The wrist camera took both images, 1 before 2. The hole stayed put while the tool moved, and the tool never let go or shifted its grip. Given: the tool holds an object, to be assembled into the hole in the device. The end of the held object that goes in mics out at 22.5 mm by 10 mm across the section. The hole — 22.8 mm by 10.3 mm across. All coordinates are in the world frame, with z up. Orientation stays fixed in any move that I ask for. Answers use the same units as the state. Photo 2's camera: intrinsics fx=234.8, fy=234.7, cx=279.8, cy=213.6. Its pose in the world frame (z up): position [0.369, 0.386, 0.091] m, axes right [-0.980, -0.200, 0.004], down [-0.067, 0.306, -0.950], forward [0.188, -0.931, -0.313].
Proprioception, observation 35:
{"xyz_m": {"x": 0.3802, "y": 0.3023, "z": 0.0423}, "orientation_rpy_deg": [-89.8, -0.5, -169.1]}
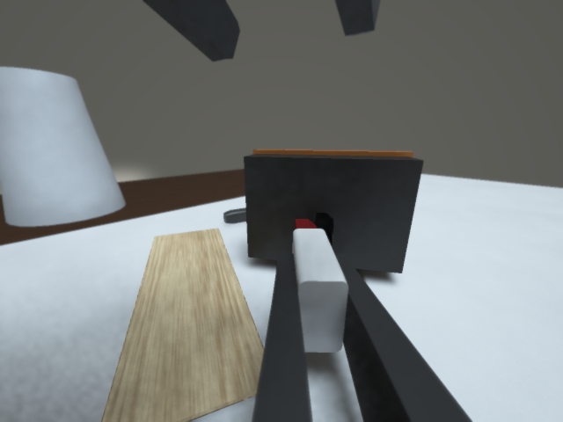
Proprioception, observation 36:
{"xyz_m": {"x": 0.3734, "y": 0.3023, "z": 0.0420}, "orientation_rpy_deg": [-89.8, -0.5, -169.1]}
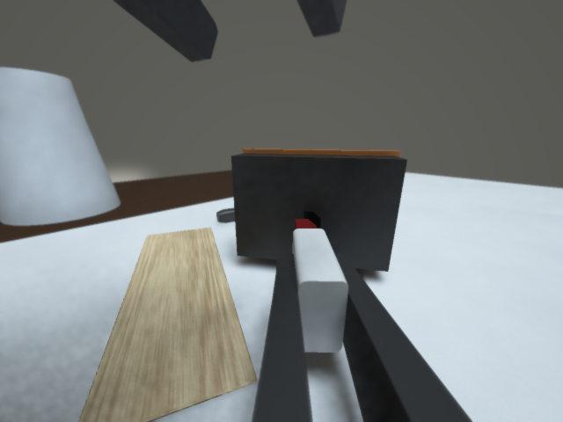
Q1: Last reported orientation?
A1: [-89.8, -0.5, -169.1]
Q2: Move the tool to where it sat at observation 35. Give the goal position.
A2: {"x": 0.3802, "y": 0.3023, "z": 0.0423}
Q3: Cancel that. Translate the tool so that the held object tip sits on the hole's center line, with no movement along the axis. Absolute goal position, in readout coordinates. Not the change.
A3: {"x": 0.3716, "y": 0.3023, "z": 0.0420}
